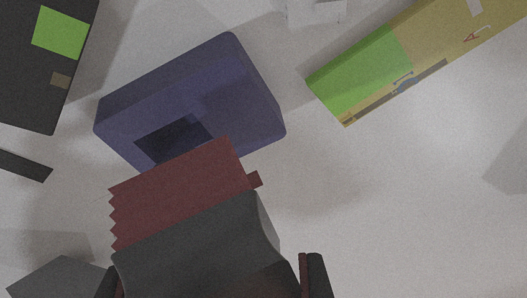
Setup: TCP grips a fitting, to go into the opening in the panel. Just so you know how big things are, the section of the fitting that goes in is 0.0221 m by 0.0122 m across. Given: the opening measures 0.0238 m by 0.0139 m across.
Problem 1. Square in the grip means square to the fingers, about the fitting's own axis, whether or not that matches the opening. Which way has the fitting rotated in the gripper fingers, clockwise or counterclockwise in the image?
Counterclockwise

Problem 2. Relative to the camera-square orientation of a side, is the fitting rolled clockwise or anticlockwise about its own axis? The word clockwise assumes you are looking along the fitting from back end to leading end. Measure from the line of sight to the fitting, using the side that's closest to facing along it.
anticlockwise

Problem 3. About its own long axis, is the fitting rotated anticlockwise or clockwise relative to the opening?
clockwise

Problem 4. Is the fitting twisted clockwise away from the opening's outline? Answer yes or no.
Yes

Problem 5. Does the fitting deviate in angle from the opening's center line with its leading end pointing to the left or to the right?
left

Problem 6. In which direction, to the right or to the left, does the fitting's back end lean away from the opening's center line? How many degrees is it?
9° right

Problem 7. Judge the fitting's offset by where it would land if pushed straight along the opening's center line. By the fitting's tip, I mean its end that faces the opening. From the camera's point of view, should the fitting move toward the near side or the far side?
Toward the near side.

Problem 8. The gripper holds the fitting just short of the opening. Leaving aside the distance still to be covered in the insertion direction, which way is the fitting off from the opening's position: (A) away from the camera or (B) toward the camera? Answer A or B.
A

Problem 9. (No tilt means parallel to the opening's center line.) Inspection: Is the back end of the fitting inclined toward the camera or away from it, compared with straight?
The back end is inclined 7° toward the camera.

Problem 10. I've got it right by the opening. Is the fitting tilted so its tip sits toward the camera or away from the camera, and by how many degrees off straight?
Tip away from the camera, 7°

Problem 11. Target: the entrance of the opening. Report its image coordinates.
(173, 140)

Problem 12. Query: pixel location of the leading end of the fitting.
(178, 162)

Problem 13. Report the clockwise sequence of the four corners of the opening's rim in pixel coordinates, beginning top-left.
(132, 142), (191, 112), (213, 138), (157, 165)

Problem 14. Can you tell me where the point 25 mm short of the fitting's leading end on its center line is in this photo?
(193, 216)

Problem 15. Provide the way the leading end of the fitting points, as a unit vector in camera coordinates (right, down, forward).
[-0.32, -0.60, 0.74]

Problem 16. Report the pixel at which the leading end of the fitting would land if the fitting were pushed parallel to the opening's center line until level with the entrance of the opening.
(178, 142)

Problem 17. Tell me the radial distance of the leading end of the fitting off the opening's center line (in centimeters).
0.20
